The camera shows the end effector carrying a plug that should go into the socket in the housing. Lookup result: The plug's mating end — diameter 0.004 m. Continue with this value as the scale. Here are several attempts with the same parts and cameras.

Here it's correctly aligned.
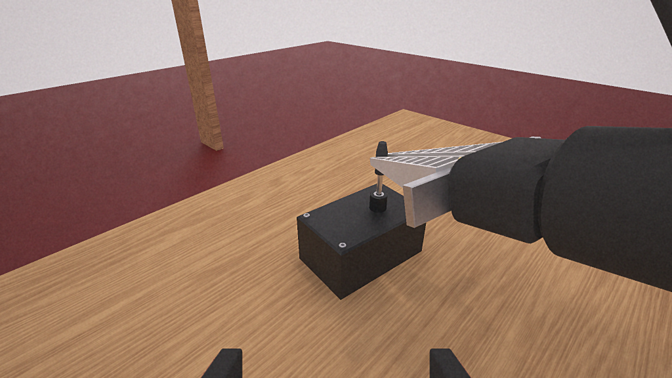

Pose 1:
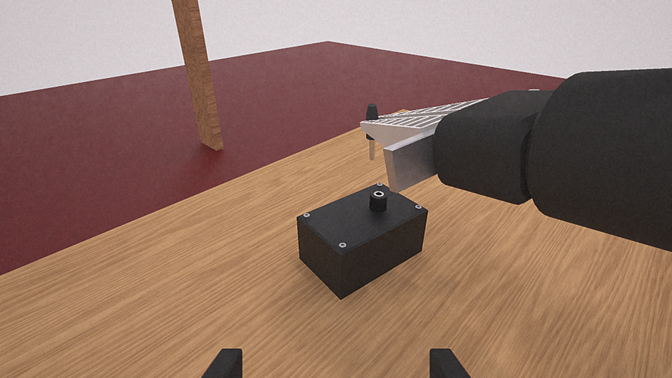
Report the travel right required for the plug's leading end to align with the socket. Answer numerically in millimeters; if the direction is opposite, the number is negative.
+6.6

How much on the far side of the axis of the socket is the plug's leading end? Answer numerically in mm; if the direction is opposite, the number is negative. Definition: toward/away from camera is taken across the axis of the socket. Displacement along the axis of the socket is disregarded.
+3.3

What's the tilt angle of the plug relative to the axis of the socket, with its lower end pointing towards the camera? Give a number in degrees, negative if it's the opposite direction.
-5

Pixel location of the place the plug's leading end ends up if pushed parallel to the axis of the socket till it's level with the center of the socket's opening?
(370, 191)

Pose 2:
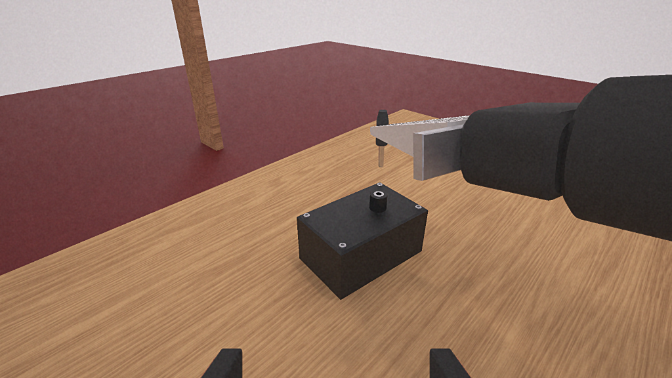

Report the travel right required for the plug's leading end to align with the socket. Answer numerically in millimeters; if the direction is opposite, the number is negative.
0.0

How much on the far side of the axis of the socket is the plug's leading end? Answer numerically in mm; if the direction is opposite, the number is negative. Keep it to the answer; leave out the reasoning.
+0.1

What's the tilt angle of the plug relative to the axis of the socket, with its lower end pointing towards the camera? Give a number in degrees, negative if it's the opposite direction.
-1

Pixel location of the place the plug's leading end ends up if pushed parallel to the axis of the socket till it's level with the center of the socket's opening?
(378, 193)

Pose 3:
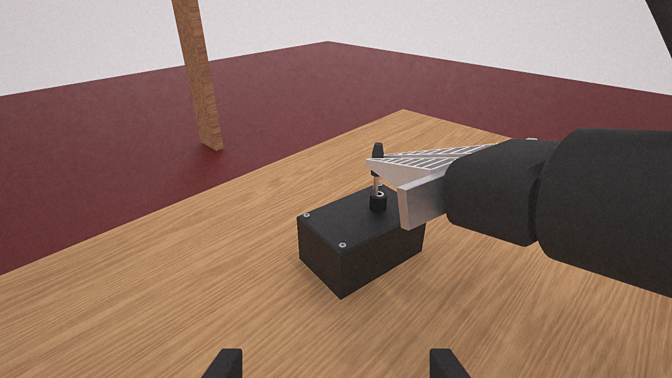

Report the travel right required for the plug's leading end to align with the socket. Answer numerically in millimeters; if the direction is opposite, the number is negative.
+2.7

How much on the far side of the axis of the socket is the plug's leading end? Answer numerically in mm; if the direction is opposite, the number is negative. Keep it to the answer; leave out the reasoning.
-2.5

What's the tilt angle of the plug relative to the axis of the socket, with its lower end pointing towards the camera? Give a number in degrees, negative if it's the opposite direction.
0

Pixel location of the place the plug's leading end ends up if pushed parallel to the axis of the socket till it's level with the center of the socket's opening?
(375, 195)

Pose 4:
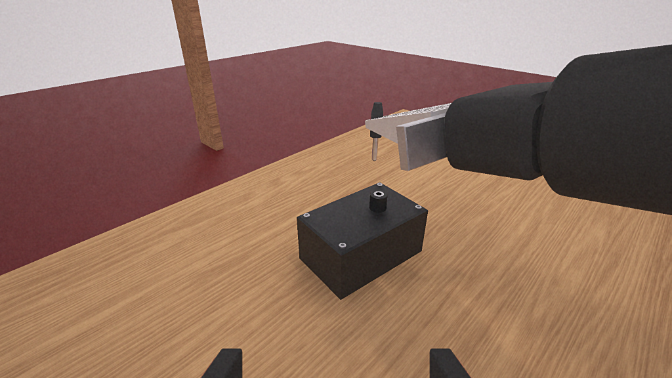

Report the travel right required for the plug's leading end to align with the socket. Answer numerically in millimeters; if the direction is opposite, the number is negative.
+5.0

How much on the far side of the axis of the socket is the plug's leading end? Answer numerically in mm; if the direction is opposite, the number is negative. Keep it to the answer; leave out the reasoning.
+4.6

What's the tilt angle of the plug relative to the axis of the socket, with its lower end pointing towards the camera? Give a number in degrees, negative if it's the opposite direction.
+6

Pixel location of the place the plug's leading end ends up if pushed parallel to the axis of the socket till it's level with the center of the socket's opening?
(372, 190)

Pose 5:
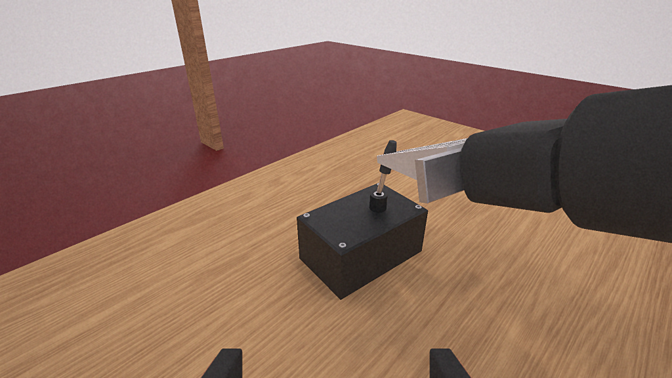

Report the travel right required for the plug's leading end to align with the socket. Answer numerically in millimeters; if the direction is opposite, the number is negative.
-0.1

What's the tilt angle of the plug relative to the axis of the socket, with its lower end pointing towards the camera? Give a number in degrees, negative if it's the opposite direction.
+3

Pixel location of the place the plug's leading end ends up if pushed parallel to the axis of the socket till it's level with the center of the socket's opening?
(379, 193)

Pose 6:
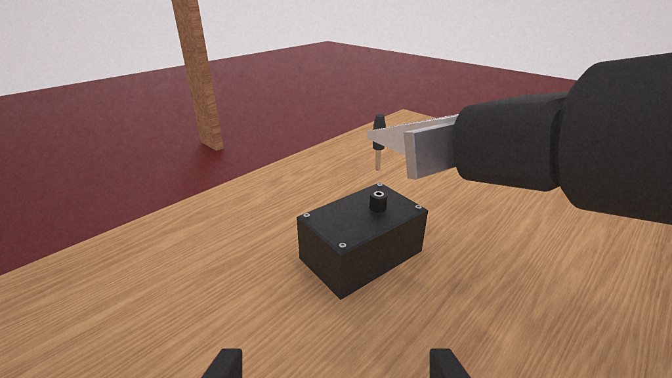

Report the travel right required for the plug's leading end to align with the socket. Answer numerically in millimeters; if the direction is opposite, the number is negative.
+2.1

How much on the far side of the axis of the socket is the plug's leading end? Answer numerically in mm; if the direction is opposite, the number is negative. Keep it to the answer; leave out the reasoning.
-1.3

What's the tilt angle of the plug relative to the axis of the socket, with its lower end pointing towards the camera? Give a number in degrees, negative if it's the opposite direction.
-4

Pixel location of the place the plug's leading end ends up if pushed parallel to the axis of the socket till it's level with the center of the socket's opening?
(376, 194)

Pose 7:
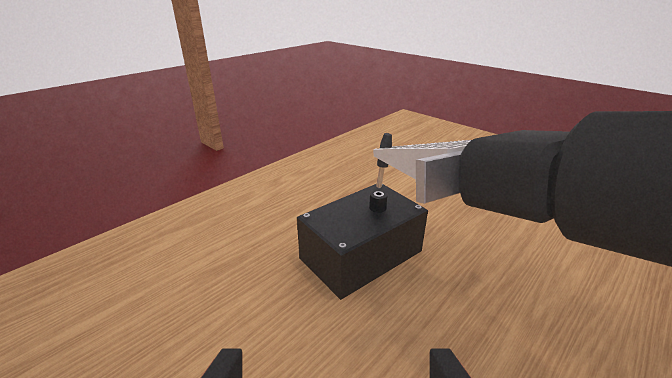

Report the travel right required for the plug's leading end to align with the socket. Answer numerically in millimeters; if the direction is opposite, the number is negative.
+0.5

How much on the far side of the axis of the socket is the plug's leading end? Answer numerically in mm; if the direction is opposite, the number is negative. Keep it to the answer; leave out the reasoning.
+1.7

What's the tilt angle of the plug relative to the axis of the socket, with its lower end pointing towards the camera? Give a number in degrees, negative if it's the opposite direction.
+4

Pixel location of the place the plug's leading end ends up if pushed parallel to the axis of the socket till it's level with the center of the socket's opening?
(378, 192)
